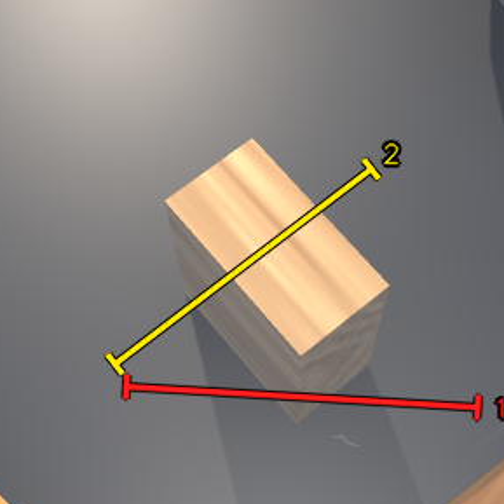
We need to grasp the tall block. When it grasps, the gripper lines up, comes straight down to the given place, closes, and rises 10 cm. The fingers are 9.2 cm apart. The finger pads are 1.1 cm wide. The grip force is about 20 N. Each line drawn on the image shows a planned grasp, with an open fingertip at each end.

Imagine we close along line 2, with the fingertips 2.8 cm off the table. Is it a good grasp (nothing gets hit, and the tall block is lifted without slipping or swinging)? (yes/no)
yes
